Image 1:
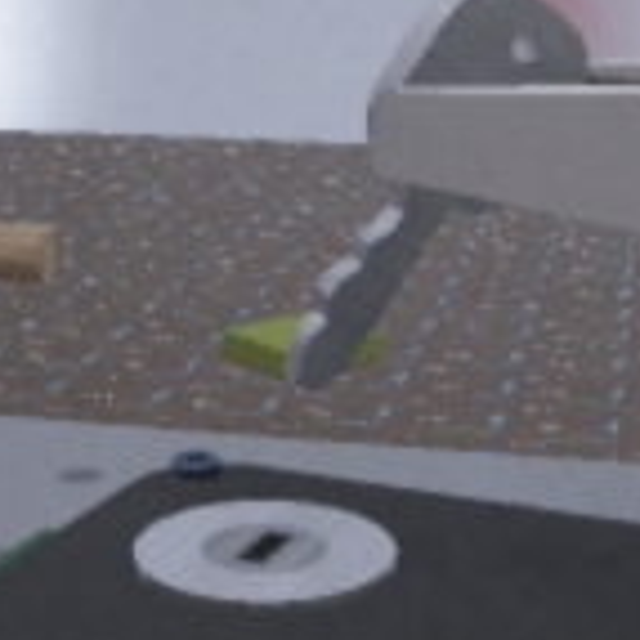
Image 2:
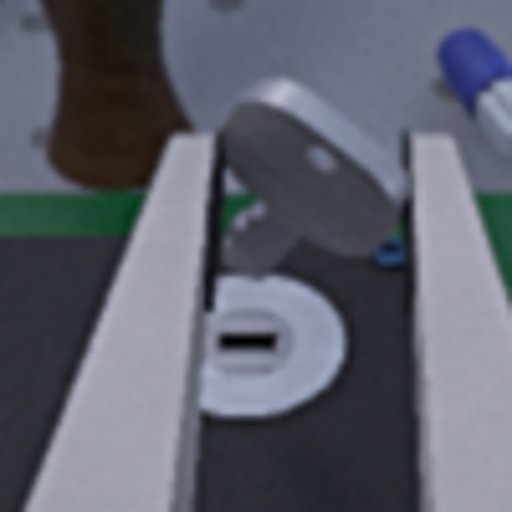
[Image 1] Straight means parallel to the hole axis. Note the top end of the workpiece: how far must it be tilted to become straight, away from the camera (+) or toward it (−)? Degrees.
-7°
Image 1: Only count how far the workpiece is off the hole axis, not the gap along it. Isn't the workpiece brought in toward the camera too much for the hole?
Yes
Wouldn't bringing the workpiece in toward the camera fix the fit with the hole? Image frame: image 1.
No
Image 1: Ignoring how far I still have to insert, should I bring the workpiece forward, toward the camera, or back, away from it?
I should bring it back.
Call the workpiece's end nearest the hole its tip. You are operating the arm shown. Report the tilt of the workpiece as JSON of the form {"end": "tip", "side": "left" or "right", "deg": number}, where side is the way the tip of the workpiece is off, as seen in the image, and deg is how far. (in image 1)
{"end": "tip", "side": "left", "deg": 32}
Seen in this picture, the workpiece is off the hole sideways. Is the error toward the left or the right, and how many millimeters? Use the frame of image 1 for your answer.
Toward the right, 3.2 mm
